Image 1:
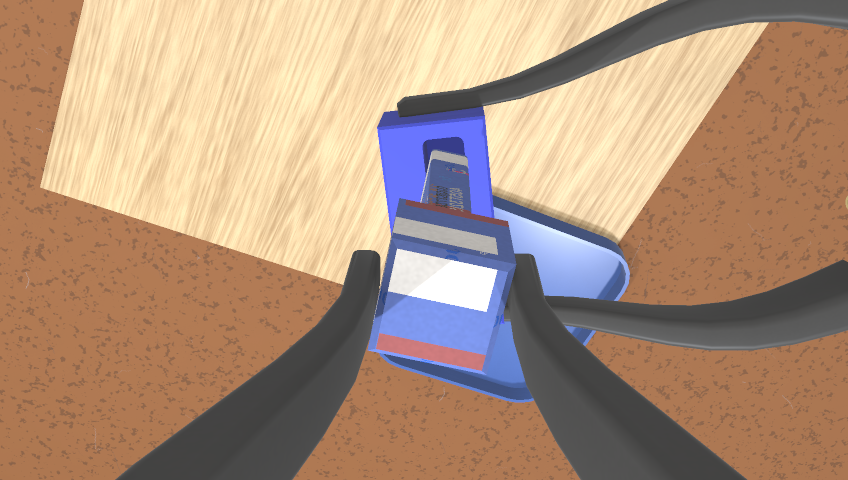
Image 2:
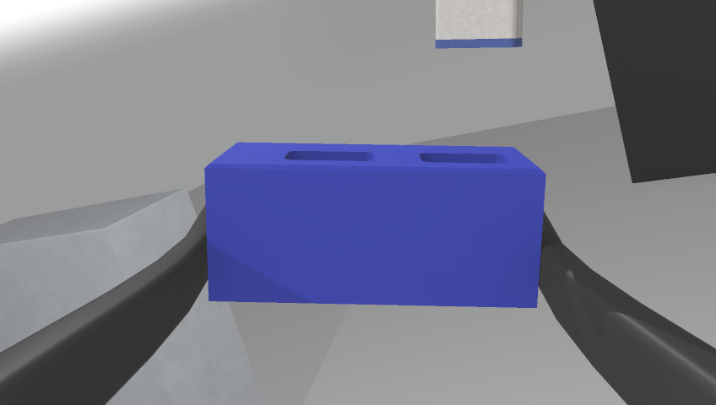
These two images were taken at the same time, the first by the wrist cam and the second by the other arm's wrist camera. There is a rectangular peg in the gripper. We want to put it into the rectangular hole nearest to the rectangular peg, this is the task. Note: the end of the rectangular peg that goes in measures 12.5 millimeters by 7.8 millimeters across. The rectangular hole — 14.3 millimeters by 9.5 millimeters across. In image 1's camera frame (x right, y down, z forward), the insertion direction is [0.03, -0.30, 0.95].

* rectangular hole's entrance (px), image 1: (445, 168)
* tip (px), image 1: (443, 180)
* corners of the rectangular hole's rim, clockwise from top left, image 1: (421, 140), (463, 135), (469, 196), (428, 200)
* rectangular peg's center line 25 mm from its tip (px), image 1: (442, 216)
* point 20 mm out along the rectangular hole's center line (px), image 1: (444, 190)
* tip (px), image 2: (479, 47)
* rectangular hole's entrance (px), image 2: (464, 158)
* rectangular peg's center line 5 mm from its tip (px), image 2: (479, 14)
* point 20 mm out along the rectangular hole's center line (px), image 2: (469, 32)
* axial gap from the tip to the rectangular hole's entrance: 17.7 mm
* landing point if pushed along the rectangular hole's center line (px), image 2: (473, 158)
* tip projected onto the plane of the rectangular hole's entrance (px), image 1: (444, 161)
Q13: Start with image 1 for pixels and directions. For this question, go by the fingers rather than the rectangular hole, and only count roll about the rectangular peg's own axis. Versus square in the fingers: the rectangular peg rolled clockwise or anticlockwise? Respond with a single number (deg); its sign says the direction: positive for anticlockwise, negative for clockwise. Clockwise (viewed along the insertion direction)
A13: -11
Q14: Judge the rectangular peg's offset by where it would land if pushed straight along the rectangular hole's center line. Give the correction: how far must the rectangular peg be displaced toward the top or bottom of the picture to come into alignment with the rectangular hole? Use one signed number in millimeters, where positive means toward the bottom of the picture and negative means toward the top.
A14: +1.6 mm
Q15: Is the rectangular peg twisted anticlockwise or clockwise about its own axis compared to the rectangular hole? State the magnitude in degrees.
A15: 19° clockwise
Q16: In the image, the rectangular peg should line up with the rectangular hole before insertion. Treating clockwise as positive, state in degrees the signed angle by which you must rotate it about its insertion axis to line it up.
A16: -19°
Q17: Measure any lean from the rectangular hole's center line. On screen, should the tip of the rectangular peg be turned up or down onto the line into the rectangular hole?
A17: down
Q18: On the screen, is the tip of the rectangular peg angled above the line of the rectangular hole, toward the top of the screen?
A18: Yes
